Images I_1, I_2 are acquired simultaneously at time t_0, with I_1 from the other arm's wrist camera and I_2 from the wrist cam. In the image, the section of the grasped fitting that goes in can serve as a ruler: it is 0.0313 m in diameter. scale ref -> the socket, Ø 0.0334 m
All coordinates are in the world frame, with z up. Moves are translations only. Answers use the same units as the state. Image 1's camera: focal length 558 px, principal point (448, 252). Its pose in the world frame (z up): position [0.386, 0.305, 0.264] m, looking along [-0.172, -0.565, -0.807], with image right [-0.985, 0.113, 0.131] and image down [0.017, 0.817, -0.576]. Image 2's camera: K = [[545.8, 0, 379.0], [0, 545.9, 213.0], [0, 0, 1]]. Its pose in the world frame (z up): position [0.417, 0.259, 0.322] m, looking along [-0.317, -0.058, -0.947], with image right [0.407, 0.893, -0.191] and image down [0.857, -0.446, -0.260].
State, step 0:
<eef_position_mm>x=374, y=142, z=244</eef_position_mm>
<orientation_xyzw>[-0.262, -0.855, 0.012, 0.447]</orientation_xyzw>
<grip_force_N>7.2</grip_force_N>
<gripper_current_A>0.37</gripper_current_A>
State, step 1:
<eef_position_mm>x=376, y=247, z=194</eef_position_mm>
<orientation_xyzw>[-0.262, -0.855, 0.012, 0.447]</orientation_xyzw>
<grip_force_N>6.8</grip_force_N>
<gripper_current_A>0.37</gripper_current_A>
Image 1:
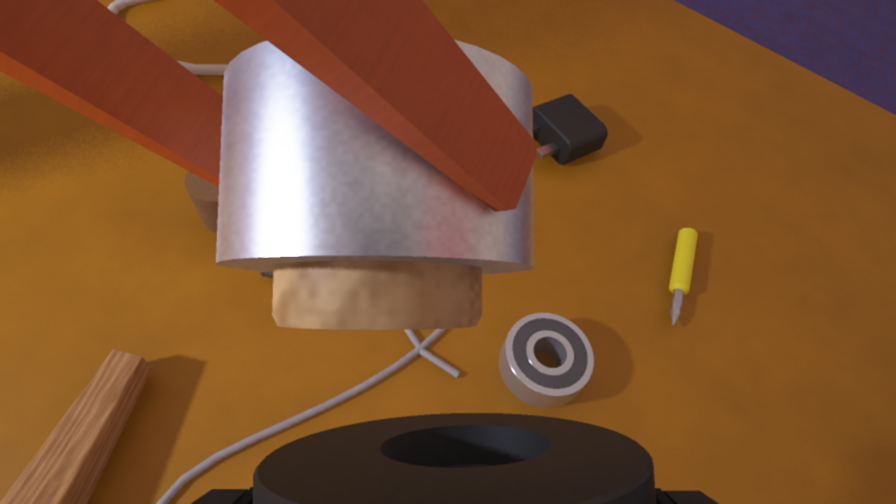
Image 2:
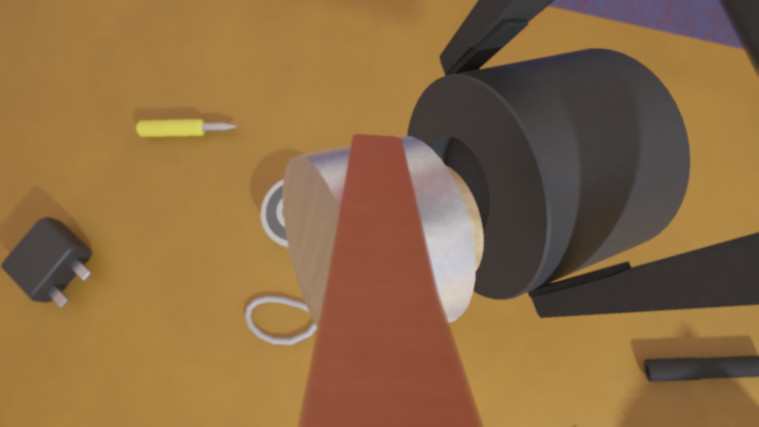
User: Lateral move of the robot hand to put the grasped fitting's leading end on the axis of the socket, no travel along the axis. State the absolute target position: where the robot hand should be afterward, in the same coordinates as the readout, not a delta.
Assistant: x=359, y=235, z=172

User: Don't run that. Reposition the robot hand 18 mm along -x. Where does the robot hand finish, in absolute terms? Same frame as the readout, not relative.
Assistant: x=358, y=247, z=194

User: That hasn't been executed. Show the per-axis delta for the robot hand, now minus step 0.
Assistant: x=2, y=105, z=-50
